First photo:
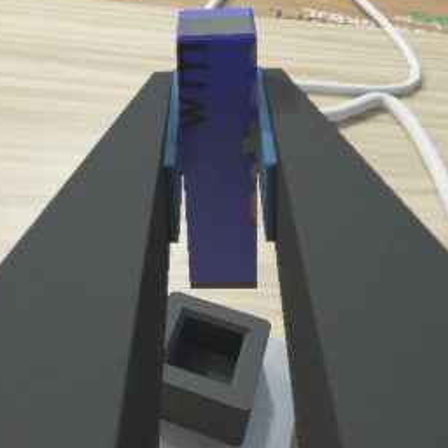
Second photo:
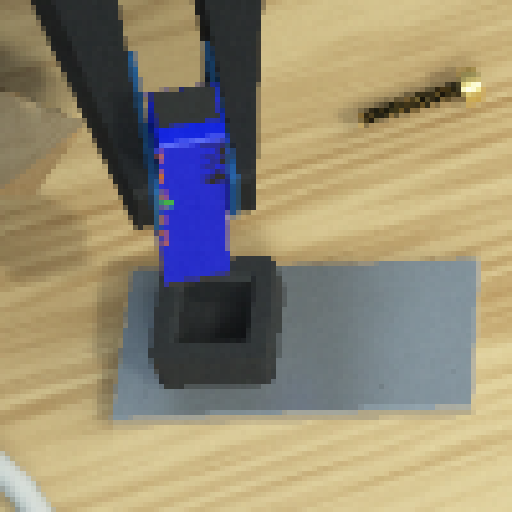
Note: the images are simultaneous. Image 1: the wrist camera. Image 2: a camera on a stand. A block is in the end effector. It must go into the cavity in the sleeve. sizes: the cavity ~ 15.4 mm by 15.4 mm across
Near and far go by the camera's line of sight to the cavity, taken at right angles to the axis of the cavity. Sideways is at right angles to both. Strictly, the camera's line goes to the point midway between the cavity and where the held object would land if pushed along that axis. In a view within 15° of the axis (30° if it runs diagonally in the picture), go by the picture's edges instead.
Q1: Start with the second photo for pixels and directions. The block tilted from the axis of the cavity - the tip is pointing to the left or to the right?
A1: Left

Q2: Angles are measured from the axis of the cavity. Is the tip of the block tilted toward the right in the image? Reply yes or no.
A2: no

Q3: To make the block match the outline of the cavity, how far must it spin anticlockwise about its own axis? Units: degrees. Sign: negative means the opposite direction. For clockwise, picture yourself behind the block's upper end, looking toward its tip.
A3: -15

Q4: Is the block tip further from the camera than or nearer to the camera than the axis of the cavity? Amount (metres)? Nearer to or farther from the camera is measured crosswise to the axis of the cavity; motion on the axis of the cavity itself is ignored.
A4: Nearer, 0.0002 m
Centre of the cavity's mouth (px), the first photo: (207, 345)
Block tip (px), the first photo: (223, 267)
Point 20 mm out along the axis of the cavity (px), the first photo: (218, 283)
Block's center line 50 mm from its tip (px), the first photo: (217, 61)
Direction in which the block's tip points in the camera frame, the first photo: [0.06, 0.90, 0.44]
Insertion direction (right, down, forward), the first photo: [-0.10, 0.87, 0.48]
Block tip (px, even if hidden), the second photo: (192, 256)
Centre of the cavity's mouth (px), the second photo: (212, 308)
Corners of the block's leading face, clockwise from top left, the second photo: (158, 237), (216, 227), (225, 275), (167, 285)
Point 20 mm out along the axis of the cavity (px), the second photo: (196, 265)
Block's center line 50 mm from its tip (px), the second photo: (187, 135)
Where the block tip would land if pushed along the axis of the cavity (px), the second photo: (211, 309)
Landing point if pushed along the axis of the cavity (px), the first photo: (208, 344)
